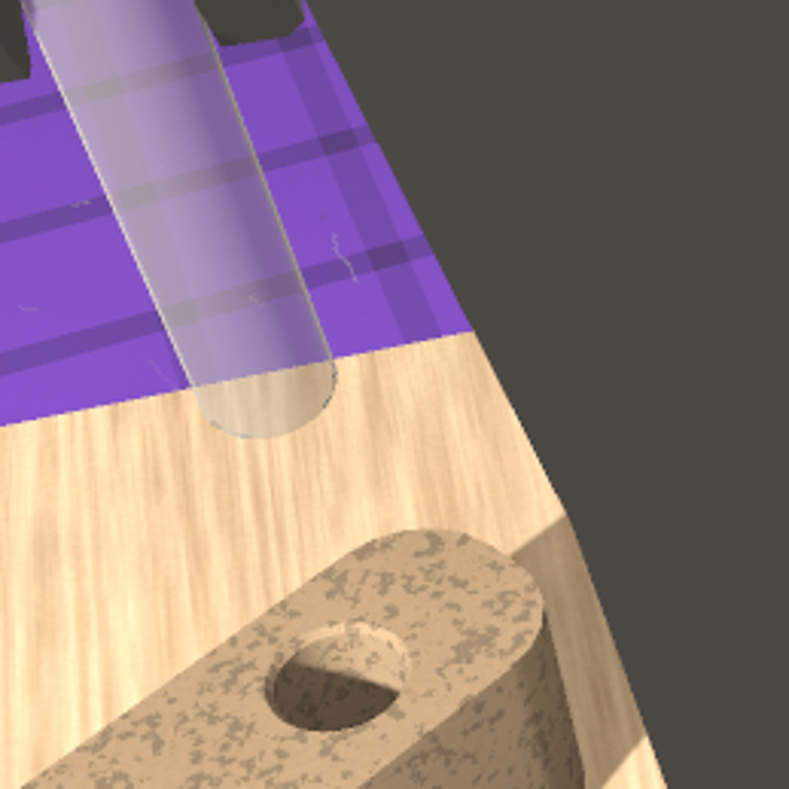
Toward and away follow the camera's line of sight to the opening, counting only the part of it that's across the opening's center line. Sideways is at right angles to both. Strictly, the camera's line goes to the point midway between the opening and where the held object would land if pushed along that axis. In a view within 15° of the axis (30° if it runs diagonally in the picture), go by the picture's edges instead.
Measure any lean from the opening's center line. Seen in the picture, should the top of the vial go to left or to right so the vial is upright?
right

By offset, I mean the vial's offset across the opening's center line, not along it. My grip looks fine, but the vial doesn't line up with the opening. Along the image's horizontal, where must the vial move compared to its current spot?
To the left of it.

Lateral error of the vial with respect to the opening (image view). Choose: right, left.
Right

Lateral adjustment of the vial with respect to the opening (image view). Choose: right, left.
Left

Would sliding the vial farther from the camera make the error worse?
No

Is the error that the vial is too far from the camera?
No

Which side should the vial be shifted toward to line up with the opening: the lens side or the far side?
the far side
